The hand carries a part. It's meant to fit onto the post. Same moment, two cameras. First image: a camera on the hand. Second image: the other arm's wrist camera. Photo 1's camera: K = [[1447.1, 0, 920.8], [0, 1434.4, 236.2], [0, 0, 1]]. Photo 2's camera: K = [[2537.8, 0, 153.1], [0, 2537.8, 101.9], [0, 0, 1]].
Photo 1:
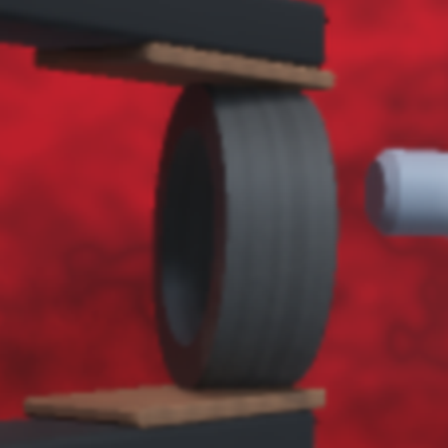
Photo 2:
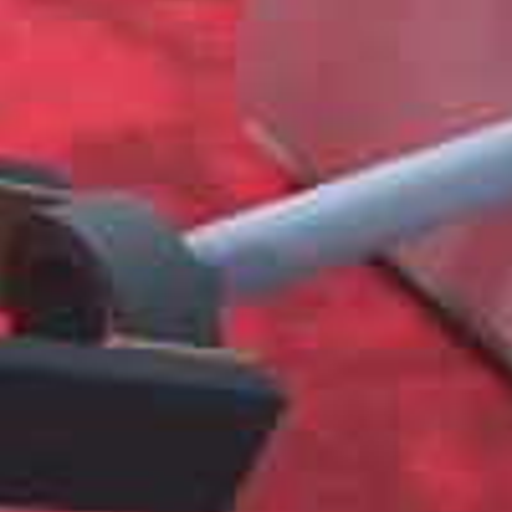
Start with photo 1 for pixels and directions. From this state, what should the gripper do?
Move the part 5.1 mm toward the top of the picture. Then push it straight on.
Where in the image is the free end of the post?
[374, 191]
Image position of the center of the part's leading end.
[291, 238]
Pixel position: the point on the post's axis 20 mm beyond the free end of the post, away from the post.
[159, 182]
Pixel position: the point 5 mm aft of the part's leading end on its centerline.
[237, 237]
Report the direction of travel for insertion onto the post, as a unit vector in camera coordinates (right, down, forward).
[0.77, 0.02, 0.63]
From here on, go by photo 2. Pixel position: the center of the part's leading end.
[152, 322]
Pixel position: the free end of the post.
[190, 276]
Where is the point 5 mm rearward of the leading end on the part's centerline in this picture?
[111, 336]
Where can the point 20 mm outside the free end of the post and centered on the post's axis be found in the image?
[30, 332]
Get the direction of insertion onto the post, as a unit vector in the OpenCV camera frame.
[0.84, -0.26, 0.47]
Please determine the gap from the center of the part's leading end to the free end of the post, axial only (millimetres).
8.1 mm
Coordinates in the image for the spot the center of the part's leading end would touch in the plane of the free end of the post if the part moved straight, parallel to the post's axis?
[216, 299]
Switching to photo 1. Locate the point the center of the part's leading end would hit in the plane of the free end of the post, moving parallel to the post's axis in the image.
[374, 240]
